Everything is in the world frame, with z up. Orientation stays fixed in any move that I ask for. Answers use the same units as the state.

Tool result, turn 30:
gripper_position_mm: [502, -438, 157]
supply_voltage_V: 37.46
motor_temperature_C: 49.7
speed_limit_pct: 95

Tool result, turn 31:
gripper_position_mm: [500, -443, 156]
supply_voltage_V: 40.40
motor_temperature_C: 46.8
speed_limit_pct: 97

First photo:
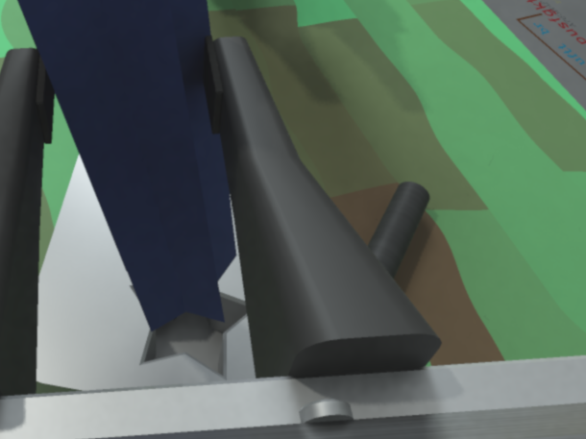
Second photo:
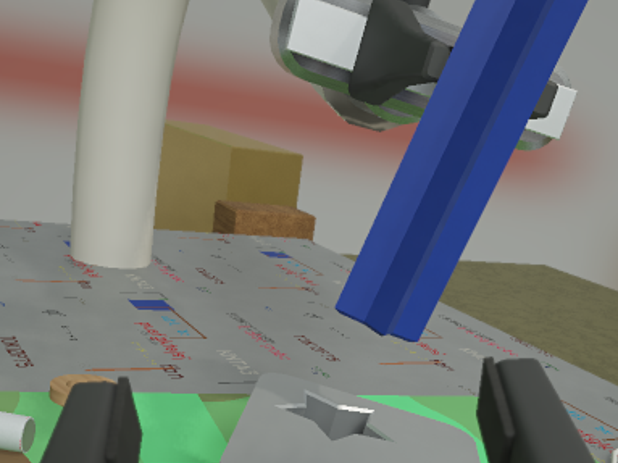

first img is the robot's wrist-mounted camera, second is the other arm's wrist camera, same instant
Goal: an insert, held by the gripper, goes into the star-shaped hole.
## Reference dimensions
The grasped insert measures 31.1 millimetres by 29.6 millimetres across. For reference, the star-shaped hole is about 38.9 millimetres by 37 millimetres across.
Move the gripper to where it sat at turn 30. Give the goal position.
[502, -438, 157]
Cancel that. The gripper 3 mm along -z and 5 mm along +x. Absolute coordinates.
[505, -443, 153]
